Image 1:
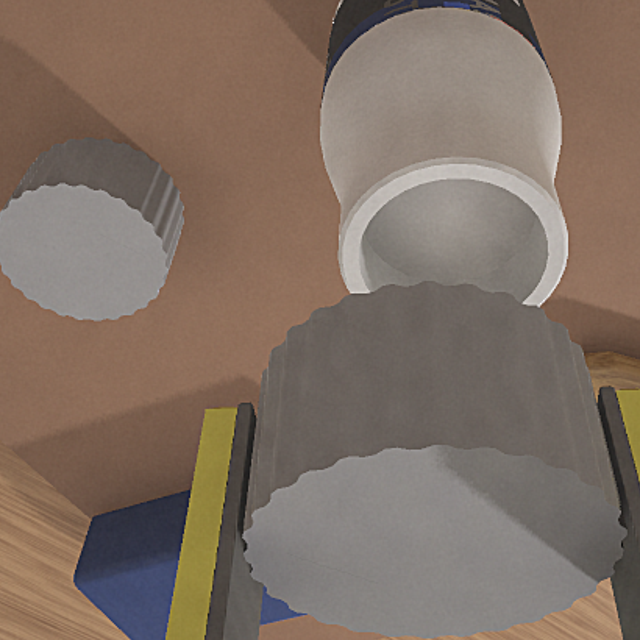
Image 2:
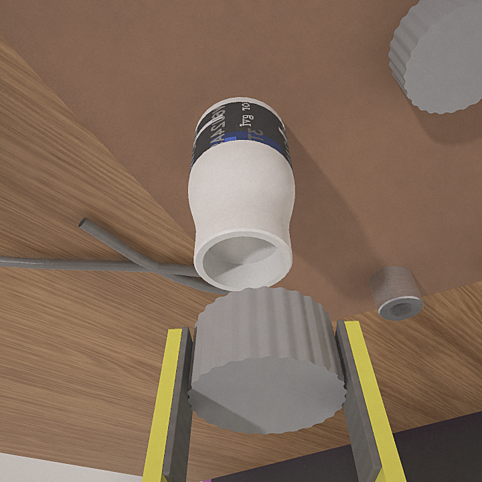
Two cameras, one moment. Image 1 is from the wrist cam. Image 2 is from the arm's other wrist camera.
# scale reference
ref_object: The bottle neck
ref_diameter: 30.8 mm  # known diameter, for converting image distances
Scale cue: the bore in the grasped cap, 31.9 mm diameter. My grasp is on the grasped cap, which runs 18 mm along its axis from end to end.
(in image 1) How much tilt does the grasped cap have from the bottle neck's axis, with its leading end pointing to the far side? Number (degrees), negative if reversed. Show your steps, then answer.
Leading end at [424, 395]
10 mm back along its center line: [428, 475]
If it were straight, that would be at [428, 468]
The difference has a component of 7.3 px to the far side
At about 6.45 px/mm, that's 7.3 / 6.45 = 1.1 mm
Its tail end leans asin(1.1 / 10) = 6° that way, so its leading end points to the near side
=> -6

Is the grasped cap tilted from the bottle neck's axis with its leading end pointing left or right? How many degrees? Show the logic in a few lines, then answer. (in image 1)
Leading end at [424, 395]
10 mm back along its center line: [428, 475]
If it were straight, that would be at [428, 468]
The difference has a component of 0.0 px left
At about 9.83 px/mm, that's 0.0 / 9.83 = 0.0 mm
Its tail end leans asin(0.0 / 10) = 0° that way
=> 0°

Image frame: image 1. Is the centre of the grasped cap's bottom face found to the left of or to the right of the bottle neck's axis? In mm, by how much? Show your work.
Leading end at [424, 395], bottle neck at [453, 258]
Gap along the axis ≈ 24.0 mm
Pushed straight on, it lands at [417, 262]
Its miss has a component of 36.0 px left
Scale that way ≈ 7.5 px/mm
Offset = 36.0 / 7.5 = 4.8 mm
=> Left, 4.8 mm

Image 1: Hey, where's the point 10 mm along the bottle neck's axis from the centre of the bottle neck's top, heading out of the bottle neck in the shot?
[458, 307]

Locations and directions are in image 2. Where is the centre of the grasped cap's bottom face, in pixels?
[262, 332]

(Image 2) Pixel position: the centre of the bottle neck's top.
[243, 264]

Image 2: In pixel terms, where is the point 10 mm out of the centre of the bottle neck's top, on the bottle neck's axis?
[243, 290]

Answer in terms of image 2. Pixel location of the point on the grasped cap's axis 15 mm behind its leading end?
[265, 386]

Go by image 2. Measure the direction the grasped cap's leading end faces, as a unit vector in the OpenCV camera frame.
[0.00, -0.65, 0.76]

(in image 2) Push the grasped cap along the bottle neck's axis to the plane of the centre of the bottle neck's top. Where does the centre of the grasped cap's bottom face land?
[258, 262]

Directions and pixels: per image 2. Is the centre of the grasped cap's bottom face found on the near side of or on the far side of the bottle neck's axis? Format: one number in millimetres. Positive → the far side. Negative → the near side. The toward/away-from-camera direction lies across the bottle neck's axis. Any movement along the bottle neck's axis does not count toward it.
-0.5
